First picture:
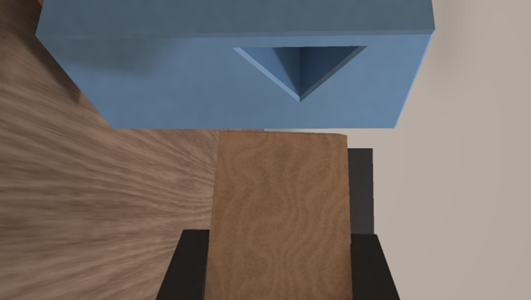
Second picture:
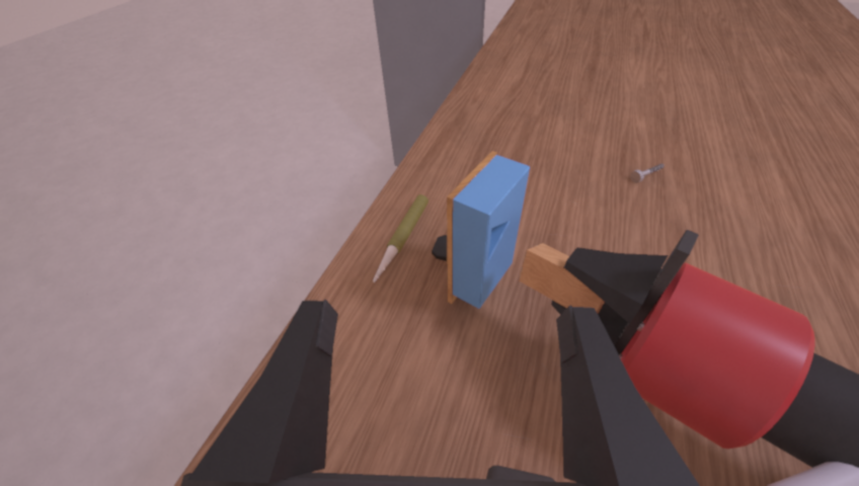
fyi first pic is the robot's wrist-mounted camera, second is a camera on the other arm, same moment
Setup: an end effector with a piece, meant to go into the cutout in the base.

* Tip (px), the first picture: (282, 146)
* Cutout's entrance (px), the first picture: (299, 67)
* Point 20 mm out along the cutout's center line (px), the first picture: (299, 130)
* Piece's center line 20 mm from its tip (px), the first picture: (280, 216)
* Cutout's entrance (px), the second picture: (497, 237)
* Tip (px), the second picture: (528, 257)
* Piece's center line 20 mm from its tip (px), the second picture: (554, 271)
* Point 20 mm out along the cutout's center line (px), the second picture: (522, 249)
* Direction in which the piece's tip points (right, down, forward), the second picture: [-0.78, -0.45, 0.44]
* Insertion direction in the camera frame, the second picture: [-0.82, -0.40, 0.40]
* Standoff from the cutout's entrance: 25.3 mm
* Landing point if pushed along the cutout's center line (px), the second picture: (495, 242)
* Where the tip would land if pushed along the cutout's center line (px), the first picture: (284, 65)
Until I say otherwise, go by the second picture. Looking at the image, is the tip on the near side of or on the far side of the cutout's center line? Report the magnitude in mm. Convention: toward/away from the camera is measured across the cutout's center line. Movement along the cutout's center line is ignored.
Far side, 2.6 mm
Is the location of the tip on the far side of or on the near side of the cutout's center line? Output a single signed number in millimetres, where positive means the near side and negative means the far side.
-2.6
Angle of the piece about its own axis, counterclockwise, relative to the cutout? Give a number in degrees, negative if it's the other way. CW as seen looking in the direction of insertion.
-3
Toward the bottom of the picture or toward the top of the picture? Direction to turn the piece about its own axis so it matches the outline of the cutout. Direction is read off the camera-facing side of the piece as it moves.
Down
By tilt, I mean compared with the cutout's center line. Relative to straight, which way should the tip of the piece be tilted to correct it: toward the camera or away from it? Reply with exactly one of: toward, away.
toward
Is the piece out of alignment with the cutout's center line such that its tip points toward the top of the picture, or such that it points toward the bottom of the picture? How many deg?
Up, 3 degrees
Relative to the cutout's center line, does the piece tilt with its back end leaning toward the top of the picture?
No
